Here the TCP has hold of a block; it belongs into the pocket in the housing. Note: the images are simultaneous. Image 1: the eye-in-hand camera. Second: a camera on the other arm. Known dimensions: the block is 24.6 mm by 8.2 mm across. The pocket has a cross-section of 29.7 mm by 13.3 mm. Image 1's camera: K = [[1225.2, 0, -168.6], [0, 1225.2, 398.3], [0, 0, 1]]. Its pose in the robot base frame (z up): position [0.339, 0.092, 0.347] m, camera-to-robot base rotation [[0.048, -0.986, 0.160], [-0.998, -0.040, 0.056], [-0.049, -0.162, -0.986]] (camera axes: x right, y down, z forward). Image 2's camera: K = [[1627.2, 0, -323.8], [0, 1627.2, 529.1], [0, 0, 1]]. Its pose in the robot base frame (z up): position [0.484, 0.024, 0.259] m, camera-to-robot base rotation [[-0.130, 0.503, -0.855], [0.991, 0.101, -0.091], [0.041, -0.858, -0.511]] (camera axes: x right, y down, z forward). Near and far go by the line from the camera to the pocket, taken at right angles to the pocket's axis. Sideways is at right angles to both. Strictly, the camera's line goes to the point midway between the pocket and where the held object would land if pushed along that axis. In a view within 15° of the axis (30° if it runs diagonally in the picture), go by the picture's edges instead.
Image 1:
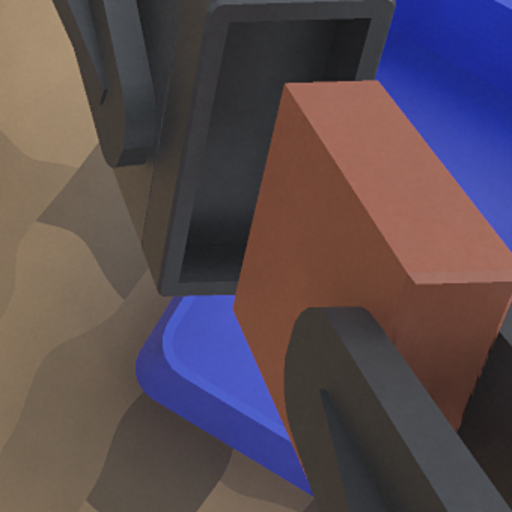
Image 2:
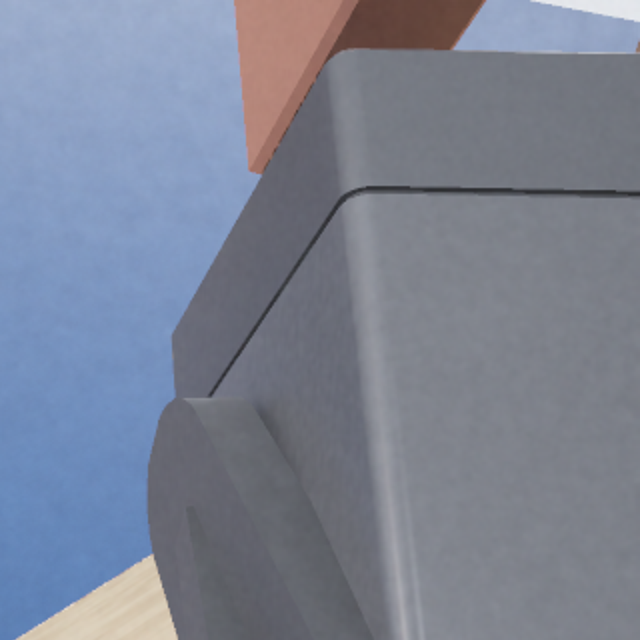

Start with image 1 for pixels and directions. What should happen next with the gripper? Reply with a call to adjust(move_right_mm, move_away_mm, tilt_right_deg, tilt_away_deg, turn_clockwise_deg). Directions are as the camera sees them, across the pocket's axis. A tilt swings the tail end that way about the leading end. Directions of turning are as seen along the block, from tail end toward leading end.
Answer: adjust(-0.7, 1.1, 0, 0, 0)
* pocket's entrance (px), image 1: [267, 160]
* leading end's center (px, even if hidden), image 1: [298, 199]
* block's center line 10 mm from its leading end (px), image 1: [332, 259]
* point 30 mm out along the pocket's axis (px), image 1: [370, 344]
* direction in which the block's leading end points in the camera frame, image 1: [-0.02, -0.65, 0.76]
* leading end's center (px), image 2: [375, 73]
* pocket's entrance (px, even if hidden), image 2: [382, 217]
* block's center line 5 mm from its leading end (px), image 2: [367, 6]
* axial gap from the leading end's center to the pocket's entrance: 9.4 mm
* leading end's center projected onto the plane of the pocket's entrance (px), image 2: [390, 206]
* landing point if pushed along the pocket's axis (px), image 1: [269, 149]
